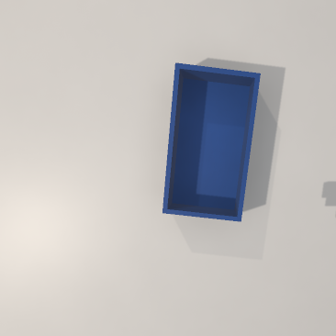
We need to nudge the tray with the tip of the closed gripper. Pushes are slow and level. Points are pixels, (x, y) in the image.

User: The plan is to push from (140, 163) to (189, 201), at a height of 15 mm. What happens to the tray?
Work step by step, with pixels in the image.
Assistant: In the image, it goes mostly right.
The center of mass is at (209, 146).
The push's line passes below the center of mass.
Pushing right, below the center of mass, turns it counterclockwise.
Answer: It slides, and turns counterclockwise by about 30° (seen from above).
